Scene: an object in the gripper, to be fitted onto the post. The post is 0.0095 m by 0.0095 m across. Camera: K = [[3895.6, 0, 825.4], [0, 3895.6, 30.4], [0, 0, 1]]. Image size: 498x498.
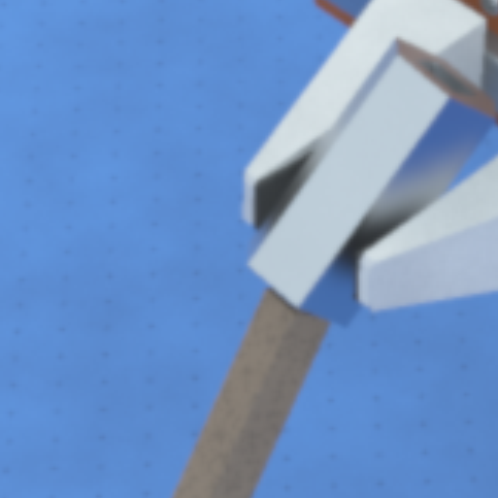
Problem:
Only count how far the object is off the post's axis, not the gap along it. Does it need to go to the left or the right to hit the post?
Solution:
right
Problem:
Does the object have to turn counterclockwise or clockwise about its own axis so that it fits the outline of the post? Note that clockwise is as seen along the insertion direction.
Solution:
clockwise
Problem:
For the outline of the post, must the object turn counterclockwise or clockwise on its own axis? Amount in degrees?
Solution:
clockwise, 23°
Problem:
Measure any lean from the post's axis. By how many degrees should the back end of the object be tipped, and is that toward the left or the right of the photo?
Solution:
11°, toward the left.
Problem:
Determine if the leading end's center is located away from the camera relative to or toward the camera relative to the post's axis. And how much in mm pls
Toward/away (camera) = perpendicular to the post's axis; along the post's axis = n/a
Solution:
toward, 0.1 mm
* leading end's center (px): [296, 286]
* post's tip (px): [299, 302]
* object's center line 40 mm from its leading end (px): [428, 103]
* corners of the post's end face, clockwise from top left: [264, 287], [304, 292], [334, 318], [294, 313]
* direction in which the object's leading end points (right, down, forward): [-0.59, 0.80, 0.14]
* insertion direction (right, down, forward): [-0.42, 0.89, 0.19]
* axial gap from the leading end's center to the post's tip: 2.6 mm
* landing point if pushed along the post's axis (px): [290, 299]
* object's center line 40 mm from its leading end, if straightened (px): [388, 82]
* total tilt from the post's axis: 11°
